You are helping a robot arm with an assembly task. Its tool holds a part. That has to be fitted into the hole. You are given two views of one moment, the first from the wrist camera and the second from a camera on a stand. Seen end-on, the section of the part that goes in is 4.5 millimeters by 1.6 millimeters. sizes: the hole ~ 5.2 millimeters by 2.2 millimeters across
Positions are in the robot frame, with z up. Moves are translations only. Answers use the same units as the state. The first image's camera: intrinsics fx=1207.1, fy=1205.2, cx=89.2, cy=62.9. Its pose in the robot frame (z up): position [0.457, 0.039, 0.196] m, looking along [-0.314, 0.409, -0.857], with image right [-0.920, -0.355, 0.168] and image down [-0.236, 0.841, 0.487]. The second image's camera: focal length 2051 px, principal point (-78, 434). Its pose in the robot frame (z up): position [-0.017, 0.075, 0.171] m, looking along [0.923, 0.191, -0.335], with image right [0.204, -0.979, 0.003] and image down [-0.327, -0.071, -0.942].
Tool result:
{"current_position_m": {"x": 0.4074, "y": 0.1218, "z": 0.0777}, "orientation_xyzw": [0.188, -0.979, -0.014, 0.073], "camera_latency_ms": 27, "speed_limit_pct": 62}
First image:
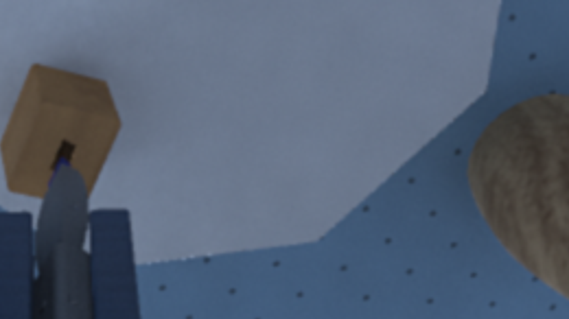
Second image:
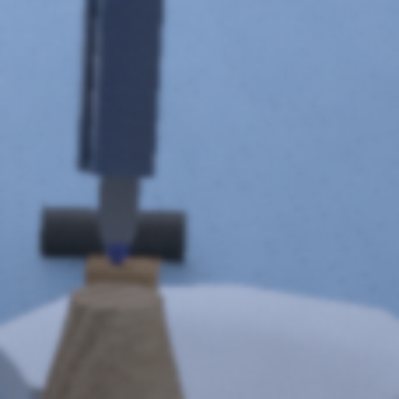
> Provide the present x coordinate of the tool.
0.4074 m
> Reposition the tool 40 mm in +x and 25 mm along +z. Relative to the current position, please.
{"x": 0.0400, "y": 0.0000, "z": 0.0250}
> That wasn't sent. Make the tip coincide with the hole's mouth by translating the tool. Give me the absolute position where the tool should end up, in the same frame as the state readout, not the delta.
{"x": 0.4074, "y": 0.1204, "z": 0.0775}
